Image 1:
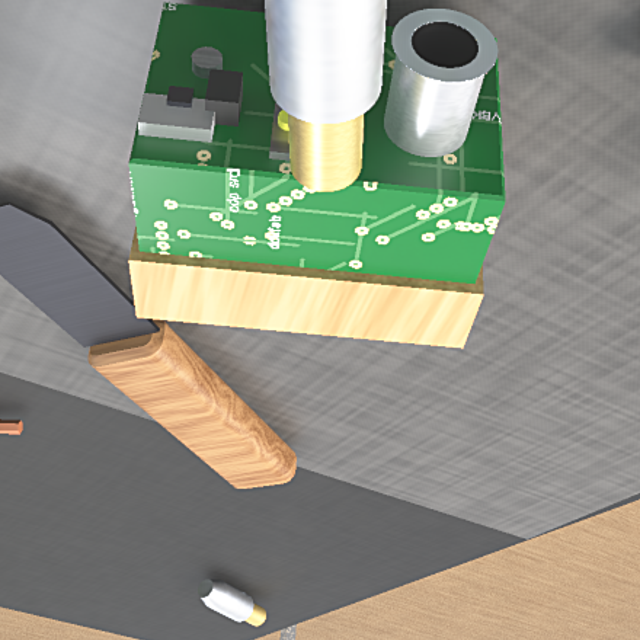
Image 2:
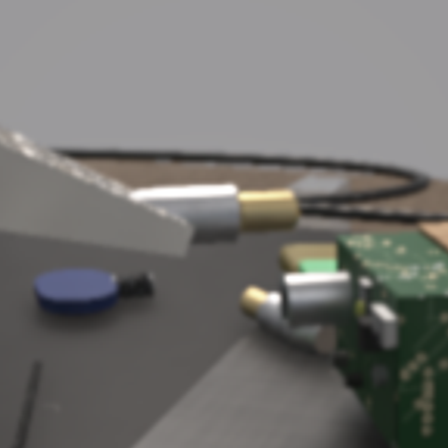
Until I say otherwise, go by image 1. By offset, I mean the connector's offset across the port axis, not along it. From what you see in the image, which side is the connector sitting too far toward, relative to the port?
The left
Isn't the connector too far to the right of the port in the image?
No
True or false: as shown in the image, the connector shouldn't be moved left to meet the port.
True
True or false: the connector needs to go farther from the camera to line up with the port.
True
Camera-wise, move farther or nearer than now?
Farther
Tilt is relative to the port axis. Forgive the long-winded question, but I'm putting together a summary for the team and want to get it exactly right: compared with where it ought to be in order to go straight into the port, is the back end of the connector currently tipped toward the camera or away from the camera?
Toward
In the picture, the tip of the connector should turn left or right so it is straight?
left
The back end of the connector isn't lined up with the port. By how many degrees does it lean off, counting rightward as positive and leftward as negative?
-5°
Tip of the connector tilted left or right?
Right
